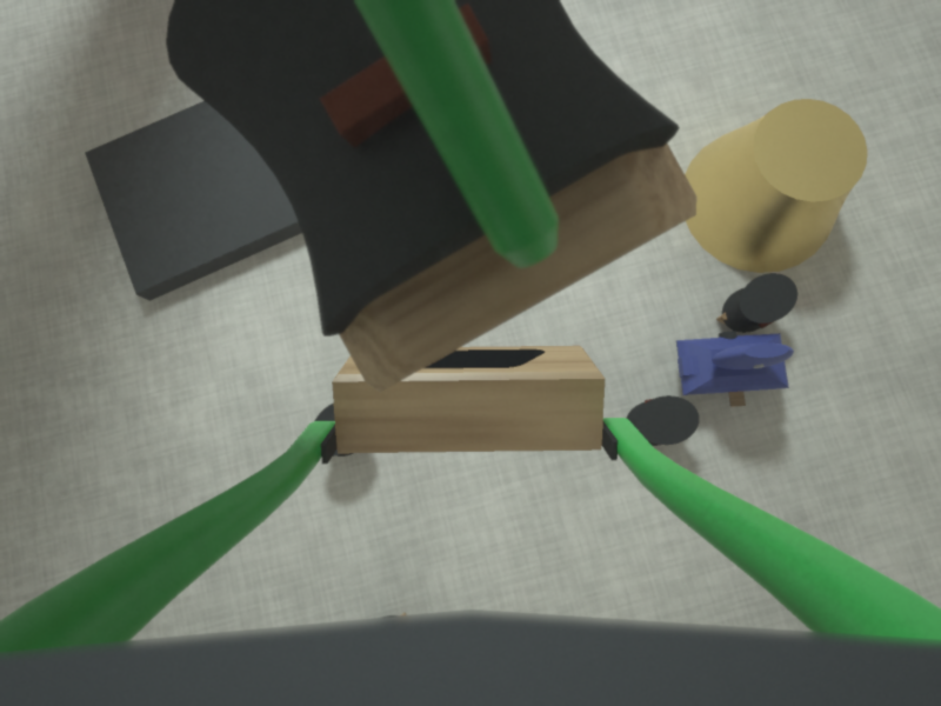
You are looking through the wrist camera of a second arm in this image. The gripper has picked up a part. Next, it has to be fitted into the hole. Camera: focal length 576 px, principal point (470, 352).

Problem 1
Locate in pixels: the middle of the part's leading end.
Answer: (532, 306)
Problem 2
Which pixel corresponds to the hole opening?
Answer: (456, 358)
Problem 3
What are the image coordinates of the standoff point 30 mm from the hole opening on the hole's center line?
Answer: (453, 209)
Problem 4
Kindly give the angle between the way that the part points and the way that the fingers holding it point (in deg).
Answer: 28°
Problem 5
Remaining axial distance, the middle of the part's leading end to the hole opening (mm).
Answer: 23.9 mm
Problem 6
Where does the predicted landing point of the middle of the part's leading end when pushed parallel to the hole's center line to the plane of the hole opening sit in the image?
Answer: (527, 548)
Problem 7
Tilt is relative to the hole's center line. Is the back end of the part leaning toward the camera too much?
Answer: No
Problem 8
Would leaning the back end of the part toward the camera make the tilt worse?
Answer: No
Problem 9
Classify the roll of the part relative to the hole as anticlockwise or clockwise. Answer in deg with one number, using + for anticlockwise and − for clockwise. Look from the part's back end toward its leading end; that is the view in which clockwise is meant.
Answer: -3
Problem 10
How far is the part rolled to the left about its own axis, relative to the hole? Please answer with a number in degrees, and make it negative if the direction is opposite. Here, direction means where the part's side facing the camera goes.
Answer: 3
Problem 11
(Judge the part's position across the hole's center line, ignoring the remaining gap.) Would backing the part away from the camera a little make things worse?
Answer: No
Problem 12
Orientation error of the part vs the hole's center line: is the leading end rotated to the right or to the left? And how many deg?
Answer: right, 29°
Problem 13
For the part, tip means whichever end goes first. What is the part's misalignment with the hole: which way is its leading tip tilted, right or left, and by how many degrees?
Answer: Right, 29 degrees
